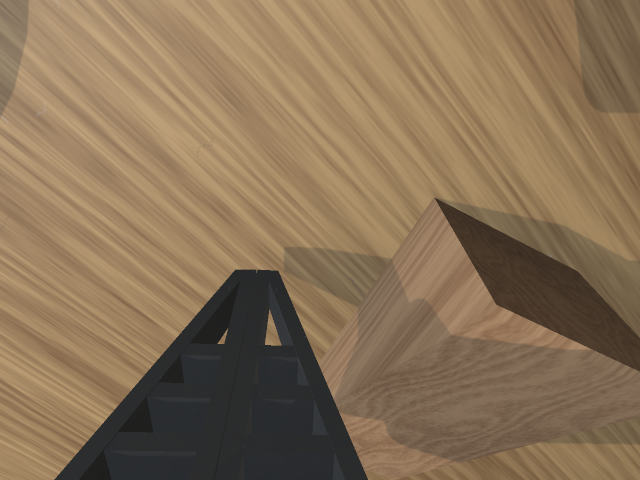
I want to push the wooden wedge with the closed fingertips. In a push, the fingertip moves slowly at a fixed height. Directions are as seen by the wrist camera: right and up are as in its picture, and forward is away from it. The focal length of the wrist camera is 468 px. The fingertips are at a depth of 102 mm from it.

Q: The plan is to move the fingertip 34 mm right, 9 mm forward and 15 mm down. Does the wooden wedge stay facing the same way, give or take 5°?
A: Yes.

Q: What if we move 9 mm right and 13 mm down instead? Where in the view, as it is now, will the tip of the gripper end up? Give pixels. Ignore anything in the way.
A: (300, 344)
